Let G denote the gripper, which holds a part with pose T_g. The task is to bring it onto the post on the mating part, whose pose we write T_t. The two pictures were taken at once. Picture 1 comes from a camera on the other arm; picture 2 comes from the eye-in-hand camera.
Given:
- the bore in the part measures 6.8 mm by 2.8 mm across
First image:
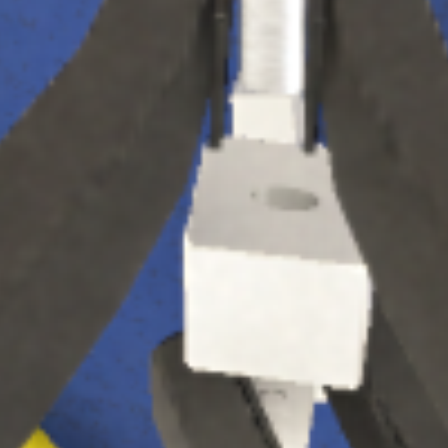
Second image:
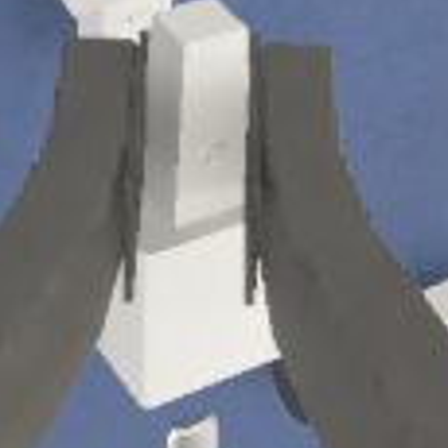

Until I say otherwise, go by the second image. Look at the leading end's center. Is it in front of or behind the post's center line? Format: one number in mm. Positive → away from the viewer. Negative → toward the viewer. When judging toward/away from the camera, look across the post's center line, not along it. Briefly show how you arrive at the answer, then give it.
The second image: leading end at [188, 339], post at [191, 422]
The first image: leading end at [285, 198], post at [271, 87]
Let g be the gap along the axis, d the offset away from the second image's camera, and s the offset to the right in the second image
s ≈ -0.6 mm
In the second image it looks 8.2 mm out along the axis: 0.71 g + 0.71 d = 8.2
In the first image it looks 10.6 mm out along the axis: 0.65 g - 0.7 d + 0.3 s = 10.6
Solving: g = 14.0 mm, d = -2.4 mm
Answer: -2.4
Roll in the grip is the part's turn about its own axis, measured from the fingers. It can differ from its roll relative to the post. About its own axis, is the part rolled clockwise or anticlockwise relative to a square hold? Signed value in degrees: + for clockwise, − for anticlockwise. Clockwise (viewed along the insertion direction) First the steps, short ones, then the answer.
Across its leading end, its midline runs from [112, 369] to [260, 312]
Square in the fingers, that would run from [103, 337] to [273, 342]
So it's rolled about 31° anticlockwise
Answer: -31
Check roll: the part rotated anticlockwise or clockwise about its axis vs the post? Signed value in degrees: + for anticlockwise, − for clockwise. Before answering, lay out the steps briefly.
Across its leading end, its midline runs from [112, 369] to [260, 312]
Matched to the post, that would run from [112, 368] to [261, 312]
So it's rolled about 0°
Answer: 0
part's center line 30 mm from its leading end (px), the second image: [196, 105]
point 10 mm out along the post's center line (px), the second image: [193, 353]
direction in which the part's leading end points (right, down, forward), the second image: [-0.04, 0.90, 0.43]
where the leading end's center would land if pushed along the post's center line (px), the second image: [185, 438]
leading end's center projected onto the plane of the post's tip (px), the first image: [287, 103]
